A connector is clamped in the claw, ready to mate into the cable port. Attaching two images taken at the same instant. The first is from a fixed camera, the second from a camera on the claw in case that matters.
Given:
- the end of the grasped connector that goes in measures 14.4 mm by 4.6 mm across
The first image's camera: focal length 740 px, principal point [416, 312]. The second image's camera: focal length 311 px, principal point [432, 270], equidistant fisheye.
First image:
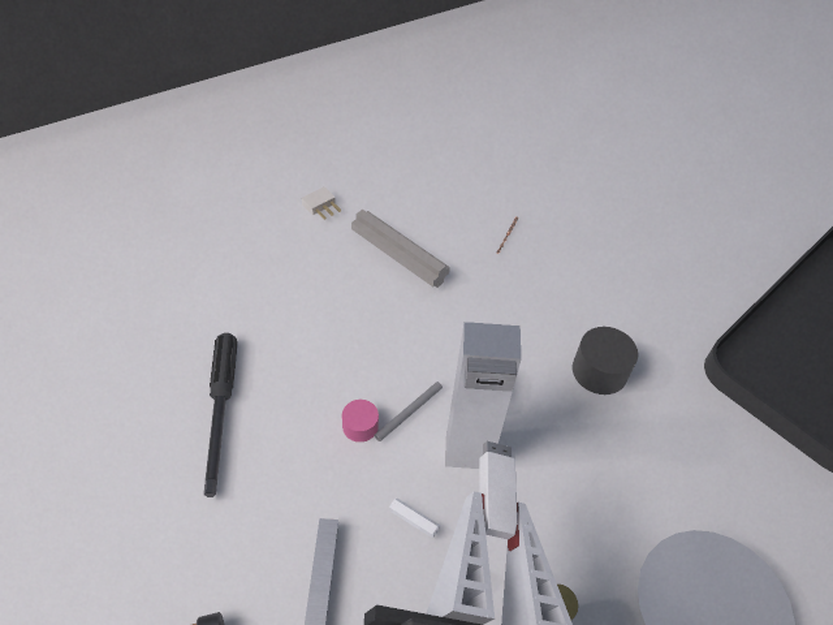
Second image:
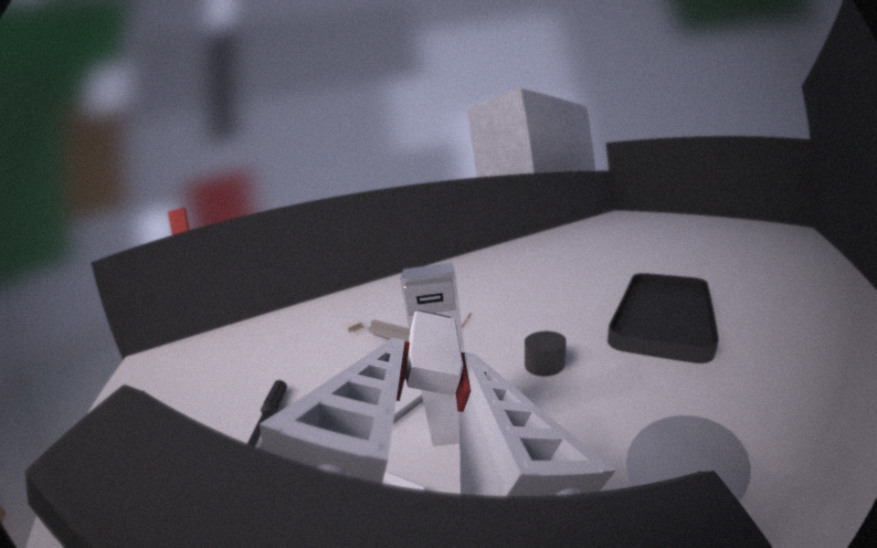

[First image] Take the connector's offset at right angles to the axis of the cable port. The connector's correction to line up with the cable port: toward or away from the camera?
Away
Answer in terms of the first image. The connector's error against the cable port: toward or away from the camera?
Toward
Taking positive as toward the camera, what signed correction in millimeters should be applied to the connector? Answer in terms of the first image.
-6.6 mm
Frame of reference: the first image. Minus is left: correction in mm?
-3.4 mm
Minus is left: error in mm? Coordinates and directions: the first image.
3.4 mm
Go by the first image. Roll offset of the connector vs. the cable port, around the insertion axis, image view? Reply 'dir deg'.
cw 21
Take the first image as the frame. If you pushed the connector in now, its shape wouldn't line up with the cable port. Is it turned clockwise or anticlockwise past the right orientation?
It's turned clockwise past it.
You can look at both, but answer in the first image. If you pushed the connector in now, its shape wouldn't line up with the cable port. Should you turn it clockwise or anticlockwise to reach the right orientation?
Turn it anticlockwise.
